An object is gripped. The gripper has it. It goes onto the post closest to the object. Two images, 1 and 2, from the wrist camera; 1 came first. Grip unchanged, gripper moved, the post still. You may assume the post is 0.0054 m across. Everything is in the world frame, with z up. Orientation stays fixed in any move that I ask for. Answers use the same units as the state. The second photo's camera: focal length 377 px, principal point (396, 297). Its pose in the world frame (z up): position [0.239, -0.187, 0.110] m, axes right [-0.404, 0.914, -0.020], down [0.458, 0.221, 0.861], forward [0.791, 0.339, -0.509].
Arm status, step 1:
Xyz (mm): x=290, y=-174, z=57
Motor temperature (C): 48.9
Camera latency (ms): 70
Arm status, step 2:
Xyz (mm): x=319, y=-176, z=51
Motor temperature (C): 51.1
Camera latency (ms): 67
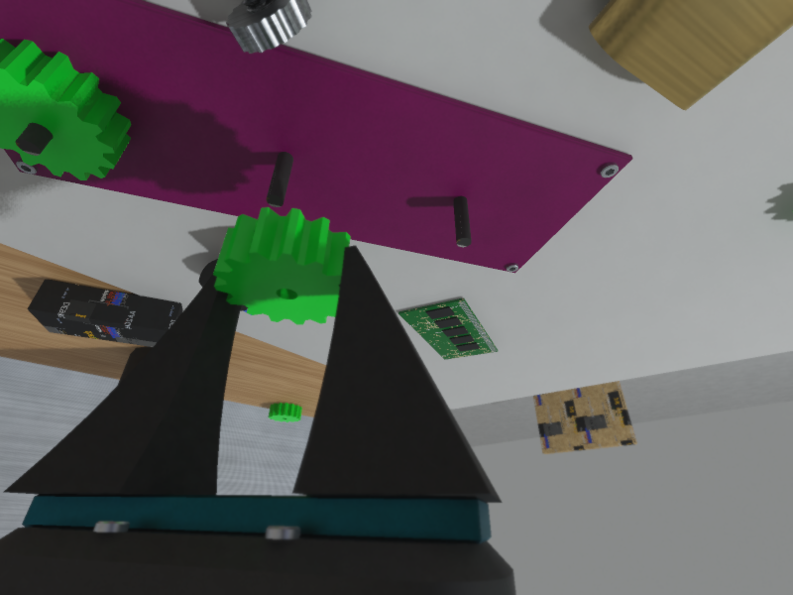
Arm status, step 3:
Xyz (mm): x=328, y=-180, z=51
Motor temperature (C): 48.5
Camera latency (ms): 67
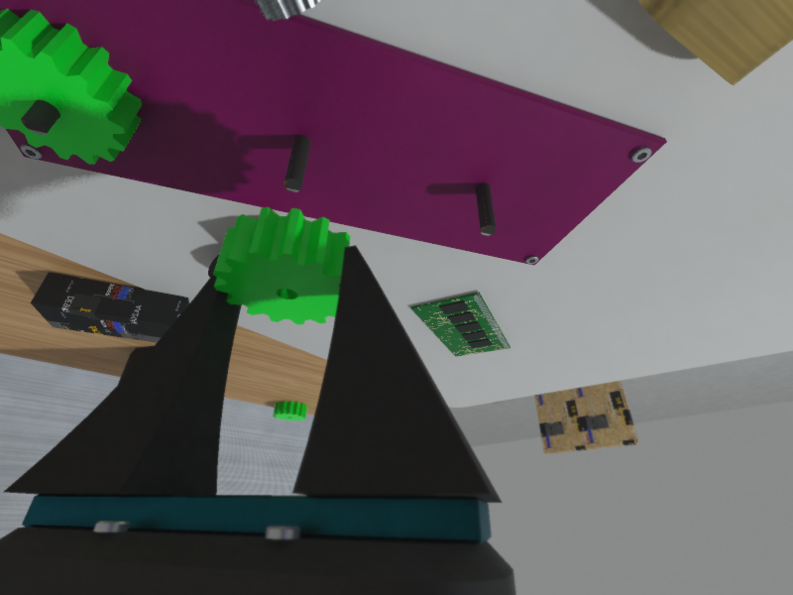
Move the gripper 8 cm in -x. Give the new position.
x=248, y=-180, z=51
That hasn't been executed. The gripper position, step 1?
x=290, y=-174, z=57
